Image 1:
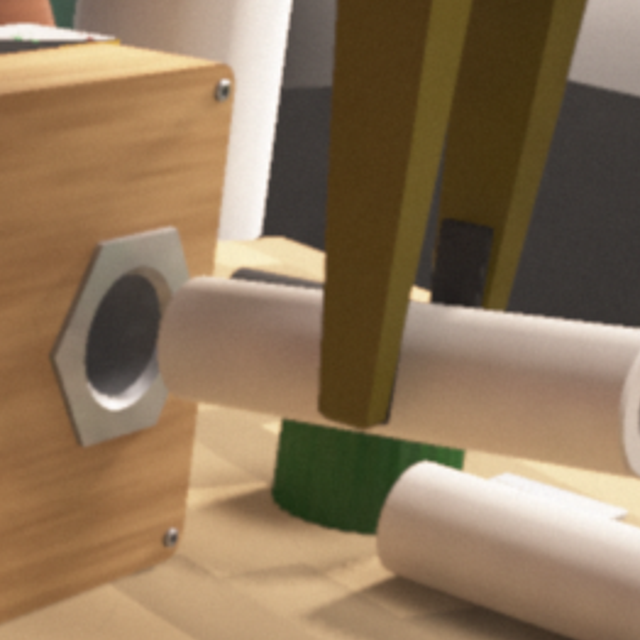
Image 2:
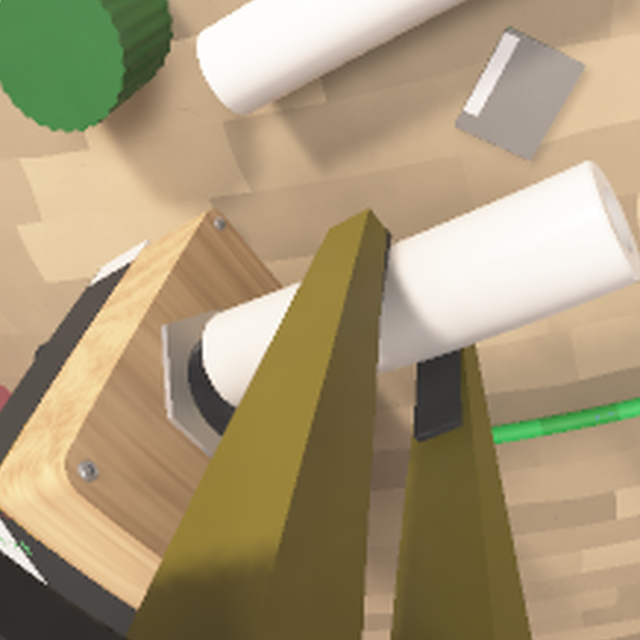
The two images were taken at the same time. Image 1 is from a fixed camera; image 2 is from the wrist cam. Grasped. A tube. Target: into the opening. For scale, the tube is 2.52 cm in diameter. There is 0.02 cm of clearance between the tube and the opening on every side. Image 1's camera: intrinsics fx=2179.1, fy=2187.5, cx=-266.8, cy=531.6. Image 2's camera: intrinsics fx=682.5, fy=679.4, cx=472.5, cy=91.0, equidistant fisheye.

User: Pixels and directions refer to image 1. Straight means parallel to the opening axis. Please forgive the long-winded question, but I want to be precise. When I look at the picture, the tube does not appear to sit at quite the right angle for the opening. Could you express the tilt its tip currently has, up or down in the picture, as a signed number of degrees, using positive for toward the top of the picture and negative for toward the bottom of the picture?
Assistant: -5.5°
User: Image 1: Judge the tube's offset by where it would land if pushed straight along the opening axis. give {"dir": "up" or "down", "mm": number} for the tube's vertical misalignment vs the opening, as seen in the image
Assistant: {"dir": "up", "mm": 3}
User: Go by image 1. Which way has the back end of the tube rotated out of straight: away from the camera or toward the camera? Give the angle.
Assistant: Toward the camera, 3.2°
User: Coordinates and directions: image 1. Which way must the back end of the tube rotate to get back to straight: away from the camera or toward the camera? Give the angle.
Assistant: Away from the camera, 3.2°
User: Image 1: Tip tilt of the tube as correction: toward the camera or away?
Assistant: As correction, the tip should be tilted 3.2° toward the camera.
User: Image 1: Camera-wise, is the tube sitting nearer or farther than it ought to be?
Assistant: farther
